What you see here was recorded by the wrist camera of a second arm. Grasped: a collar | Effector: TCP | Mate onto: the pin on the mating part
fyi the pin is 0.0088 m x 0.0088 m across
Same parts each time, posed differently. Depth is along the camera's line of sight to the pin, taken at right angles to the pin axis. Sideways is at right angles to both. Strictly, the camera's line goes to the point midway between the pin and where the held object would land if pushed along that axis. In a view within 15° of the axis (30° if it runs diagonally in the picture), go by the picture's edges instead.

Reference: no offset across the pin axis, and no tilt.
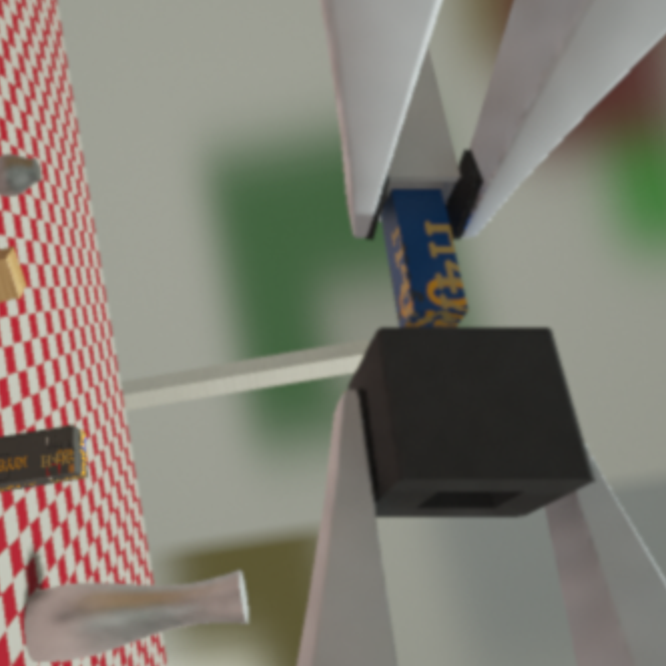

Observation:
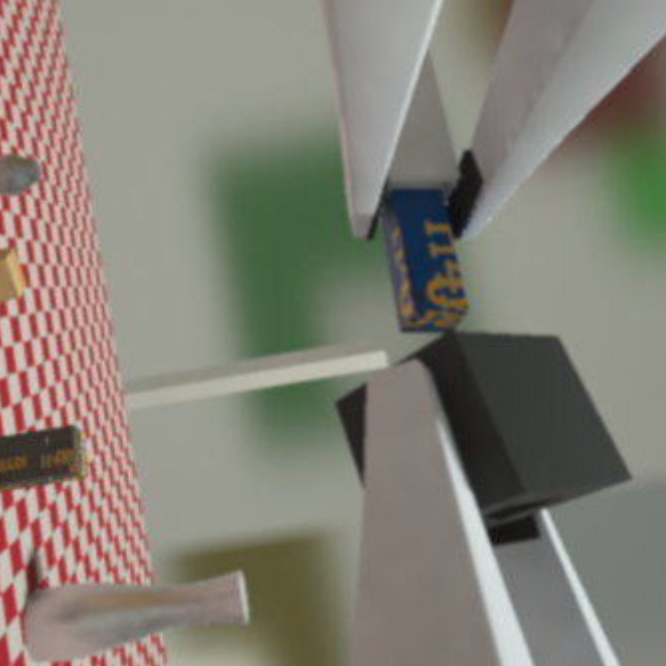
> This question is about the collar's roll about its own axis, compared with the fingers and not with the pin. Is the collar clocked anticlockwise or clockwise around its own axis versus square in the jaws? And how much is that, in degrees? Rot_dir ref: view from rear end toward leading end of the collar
24 degrees anticlockwise
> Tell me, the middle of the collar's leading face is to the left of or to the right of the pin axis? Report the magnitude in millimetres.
0.3 mm right
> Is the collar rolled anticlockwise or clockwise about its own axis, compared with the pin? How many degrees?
30 degrees clockwise
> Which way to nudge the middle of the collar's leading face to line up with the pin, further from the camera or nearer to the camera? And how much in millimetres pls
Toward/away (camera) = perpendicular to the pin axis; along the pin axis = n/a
2.7 mm further
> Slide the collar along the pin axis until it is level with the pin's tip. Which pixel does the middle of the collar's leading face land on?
[433, 315]

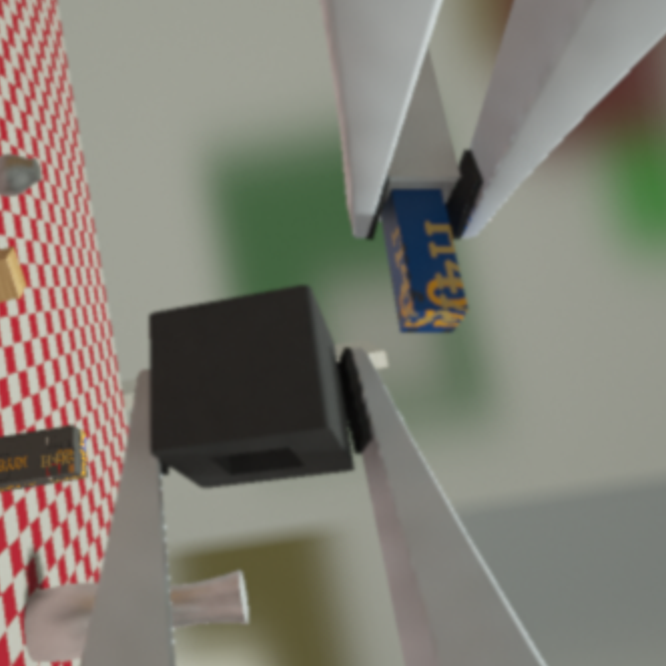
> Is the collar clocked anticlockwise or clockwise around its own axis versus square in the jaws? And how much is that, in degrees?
18 degrees anticlockwise
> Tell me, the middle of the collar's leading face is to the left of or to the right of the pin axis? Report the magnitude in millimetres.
29.9 mm left
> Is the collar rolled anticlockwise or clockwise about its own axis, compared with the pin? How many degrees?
18 degrees anticlockwise
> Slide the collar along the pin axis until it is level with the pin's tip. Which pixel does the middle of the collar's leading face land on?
[246, 325]

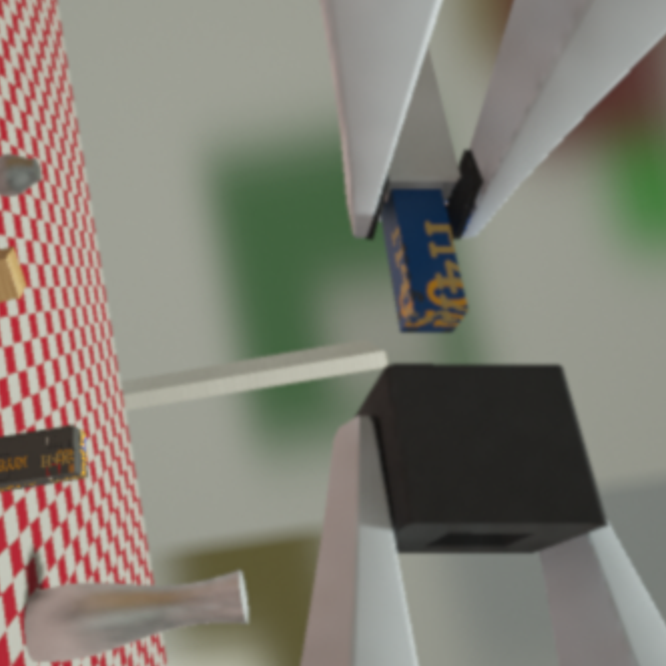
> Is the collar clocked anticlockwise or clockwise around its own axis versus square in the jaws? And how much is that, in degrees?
17 degrees anticlockwise
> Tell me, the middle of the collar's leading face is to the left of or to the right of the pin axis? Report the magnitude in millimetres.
0.3 mm right
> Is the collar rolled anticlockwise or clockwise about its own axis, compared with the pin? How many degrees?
0 degrees
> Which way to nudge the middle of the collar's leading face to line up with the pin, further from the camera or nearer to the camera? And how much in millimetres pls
1.5 mm nearer
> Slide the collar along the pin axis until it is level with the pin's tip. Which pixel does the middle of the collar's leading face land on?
[435, 325]

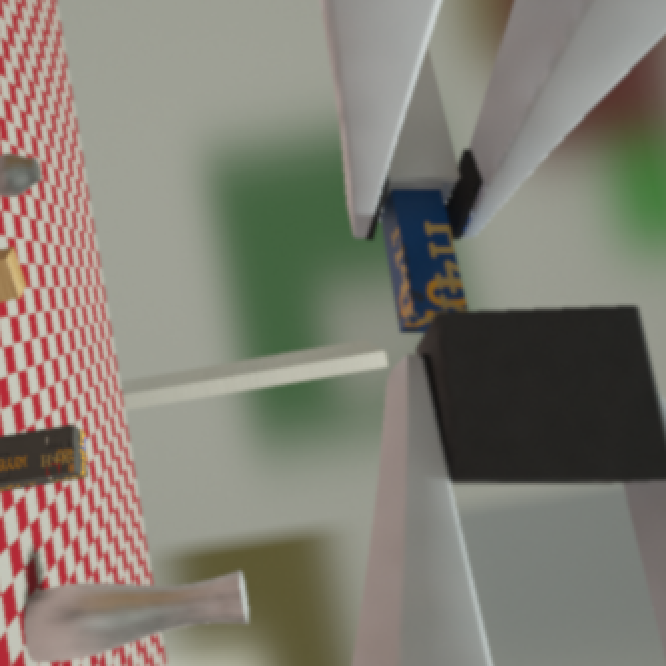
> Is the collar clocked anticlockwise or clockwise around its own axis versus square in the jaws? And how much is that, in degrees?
17 degrees anticlockwise
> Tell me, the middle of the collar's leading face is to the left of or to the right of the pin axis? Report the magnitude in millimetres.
11.2 mm right
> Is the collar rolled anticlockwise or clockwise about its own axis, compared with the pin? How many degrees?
10 degrees anticlockwise
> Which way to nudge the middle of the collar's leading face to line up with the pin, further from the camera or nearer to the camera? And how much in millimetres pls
6.1 mm further
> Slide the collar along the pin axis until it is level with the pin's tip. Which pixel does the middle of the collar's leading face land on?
[504, 294]

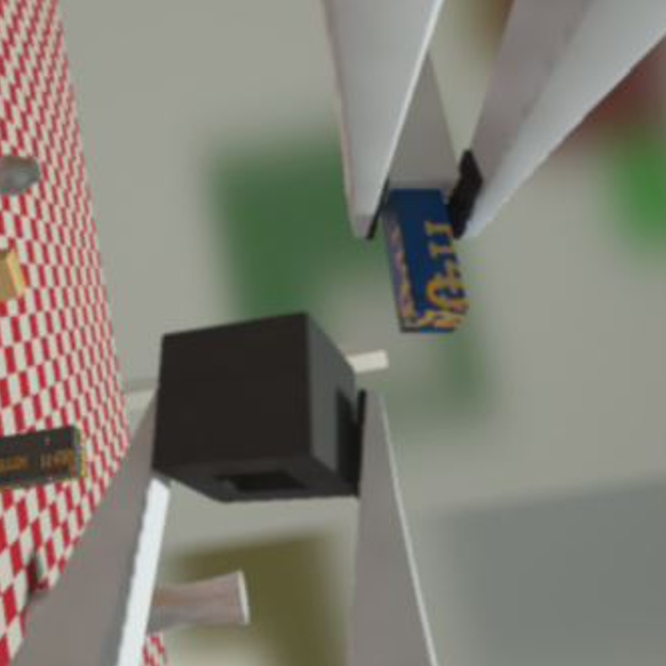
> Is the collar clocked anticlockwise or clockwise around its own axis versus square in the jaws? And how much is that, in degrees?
13 degrees anticlockwise
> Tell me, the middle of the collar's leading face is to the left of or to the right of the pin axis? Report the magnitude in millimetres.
28.5 mm left
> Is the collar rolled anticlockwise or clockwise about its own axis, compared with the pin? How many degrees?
27 degrees anticlockwise
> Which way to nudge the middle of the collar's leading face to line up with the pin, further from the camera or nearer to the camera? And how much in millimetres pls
0.2 mm nearer
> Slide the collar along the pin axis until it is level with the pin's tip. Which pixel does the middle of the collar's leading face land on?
[260, 338]

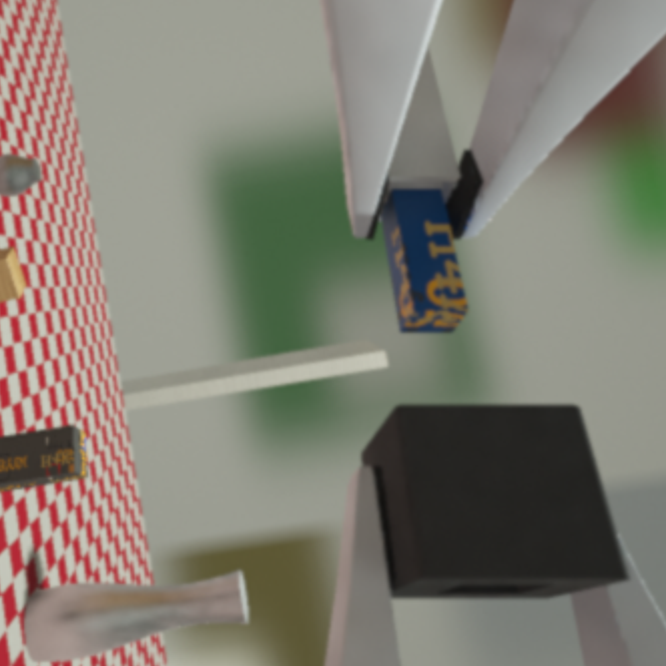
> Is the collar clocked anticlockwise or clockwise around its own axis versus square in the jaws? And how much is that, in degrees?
0 degrees
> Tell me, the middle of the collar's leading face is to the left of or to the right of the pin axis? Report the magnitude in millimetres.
0.8 mm right
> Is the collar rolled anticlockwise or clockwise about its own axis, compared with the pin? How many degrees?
0 degrees
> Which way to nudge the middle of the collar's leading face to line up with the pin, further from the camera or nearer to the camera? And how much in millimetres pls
0.3 mm nearer
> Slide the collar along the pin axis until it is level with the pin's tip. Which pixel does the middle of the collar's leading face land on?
[438, 322]

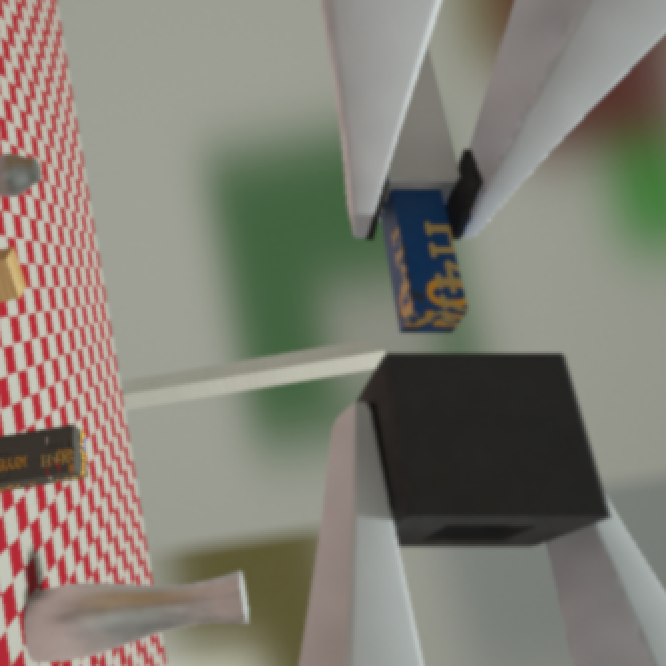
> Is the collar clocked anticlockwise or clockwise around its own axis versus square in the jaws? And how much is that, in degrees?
16 degrees anticlockwise
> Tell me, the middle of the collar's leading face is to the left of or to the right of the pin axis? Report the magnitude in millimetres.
0.5 mm right
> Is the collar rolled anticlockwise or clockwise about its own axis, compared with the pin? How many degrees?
0 degrees
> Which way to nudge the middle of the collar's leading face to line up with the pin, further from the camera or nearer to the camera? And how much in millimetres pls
1.3 mm further
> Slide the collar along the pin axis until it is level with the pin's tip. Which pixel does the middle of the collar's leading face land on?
[435, 318]
